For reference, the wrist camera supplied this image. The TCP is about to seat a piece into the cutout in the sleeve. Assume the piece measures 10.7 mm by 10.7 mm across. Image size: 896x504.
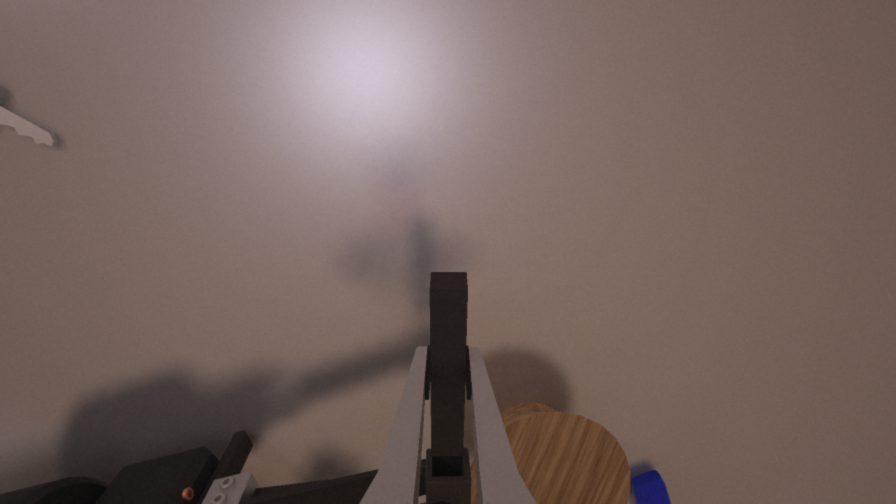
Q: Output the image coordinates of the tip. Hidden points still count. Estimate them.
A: (447, 443)

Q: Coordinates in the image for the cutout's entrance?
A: (447, 463)

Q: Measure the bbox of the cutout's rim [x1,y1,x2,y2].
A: [431, 451, 464, 476]

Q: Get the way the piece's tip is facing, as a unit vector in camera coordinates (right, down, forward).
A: [-0.01, 0.91, 0.42]

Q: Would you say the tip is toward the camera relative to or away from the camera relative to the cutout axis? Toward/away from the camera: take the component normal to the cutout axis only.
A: away

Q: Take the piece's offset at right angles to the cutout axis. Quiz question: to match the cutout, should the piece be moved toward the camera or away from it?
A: Toward it

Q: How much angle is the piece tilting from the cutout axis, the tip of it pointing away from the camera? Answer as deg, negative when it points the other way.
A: 3

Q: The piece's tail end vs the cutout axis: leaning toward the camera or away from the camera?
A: toward
